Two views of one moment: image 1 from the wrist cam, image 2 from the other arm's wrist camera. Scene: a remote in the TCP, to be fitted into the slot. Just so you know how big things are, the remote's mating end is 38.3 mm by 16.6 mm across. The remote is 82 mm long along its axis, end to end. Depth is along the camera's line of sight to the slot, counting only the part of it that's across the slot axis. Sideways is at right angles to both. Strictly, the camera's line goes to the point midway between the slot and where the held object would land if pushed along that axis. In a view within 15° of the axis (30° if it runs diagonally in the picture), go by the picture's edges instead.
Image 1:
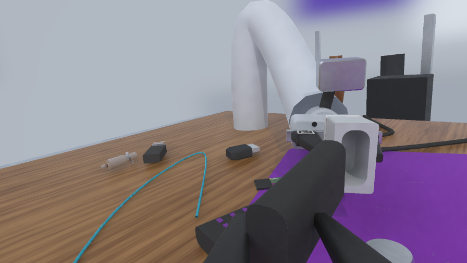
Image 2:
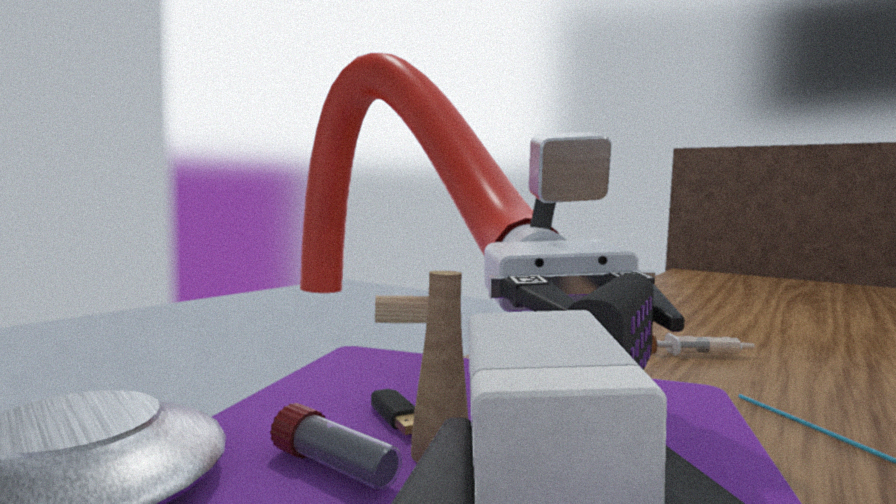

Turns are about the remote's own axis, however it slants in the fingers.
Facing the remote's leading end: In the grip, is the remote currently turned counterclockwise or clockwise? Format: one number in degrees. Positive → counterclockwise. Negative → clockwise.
-2

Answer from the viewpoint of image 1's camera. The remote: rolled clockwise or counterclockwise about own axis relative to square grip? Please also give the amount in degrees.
Counterclockwise, 2°
